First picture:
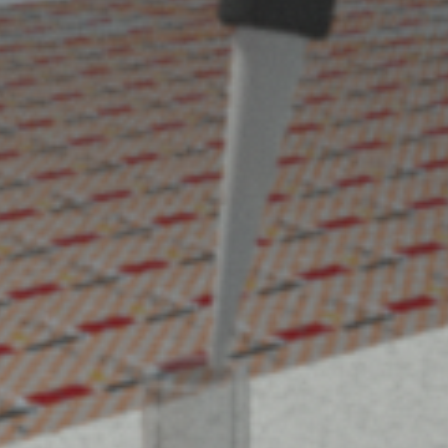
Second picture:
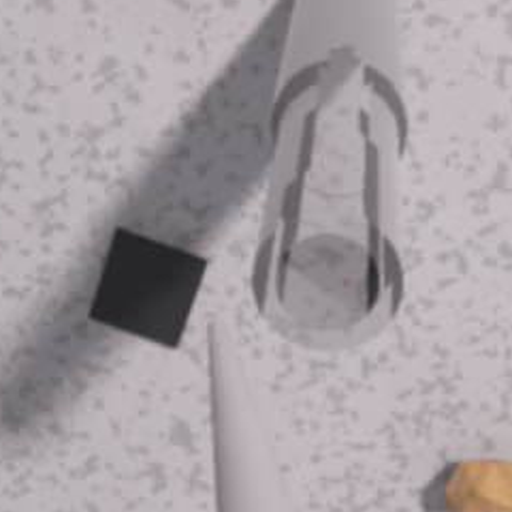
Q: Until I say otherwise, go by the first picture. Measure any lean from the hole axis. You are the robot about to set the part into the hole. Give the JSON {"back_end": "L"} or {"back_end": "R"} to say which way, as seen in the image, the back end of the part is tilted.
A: {"back_end": "R"}

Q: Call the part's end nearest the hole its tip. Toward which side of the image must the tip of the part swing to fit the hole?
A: Right

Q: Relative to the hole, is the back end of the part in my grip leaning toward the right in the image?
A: Yes

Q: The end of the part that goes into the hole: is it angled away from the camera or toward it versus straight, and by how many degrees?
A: Toward the camera, 12°

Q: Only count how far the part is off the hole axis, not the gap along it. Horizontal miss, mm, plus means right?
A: 3.2 mm

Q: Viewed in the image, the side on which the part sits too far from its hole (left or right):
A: Right

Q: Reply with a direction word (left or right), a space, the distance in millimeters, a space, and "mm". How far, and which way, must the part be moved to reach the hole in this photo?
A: left 3.2 mm

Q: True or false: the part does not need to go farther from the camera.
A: False

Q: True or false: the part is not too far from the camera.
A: True
